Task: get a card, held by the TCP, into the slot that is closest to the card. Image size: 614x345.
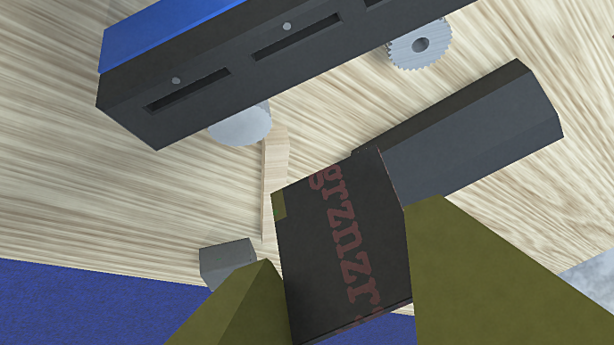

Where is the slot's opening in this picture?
[295, 39]

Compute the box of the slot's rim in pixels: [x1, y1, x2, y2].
[250, 14, 341, 63]

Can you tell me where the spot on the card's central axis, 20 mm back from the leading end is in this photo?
[346, 254]

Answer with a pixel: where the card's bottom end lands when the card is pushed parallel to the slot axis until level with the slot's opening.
[292, 47]

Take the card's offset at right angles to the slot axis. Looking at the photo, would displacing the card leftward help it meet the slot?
No

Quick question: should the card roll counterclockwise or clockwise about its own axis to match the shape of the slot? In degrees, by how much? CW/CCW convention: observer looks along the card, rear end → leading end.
0.2 degrees counterclockwise

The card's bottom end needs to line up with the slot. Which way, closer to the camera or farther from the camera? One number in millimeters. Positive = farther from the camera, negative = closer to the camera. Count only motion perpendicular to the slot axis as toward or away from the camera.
-2.4

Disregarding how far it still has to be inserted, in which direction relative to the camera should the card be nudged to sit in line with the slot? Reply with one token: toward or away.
toward

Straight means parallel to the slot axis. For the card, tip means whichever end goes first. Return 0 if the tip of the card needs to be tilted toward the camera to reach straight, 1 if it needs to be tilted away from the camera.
0

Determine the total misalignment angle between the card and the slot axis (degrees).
6.5
